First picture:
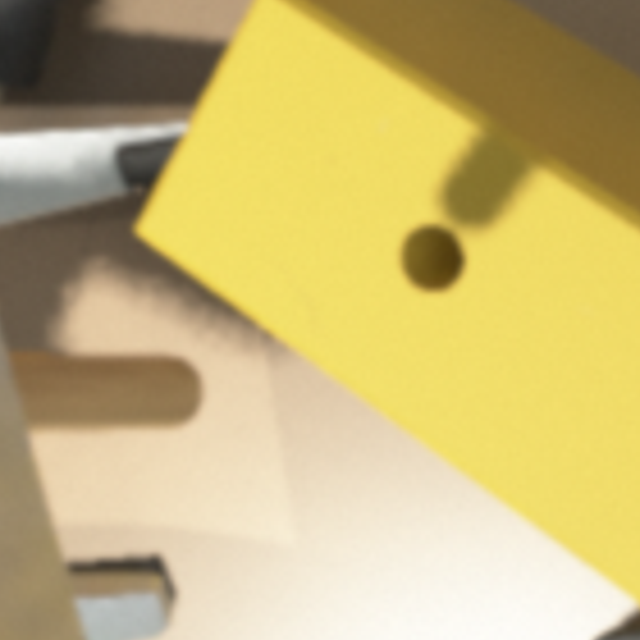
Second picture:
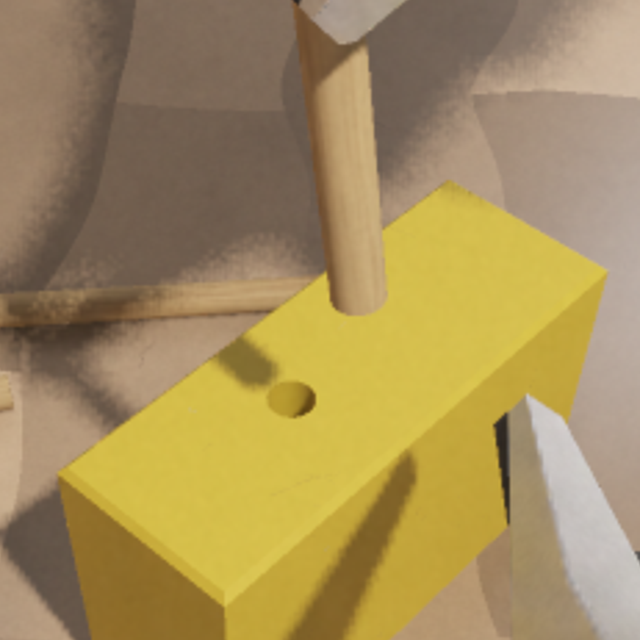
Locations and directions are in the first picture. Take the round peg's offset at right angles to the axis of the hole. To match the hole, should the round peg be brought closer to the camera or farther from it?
Closer
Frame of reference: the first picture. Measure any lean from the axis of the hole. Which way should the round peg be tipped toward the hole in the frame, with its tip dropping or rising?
rising
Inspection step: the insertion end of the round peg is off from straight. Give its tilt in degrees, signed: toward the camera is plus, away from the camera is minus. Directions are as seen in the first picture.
-3°
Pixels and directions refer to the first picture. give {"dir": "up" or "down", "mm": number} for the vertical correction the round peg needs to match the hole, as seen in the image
{"dir": "up", "mm": 5.7}
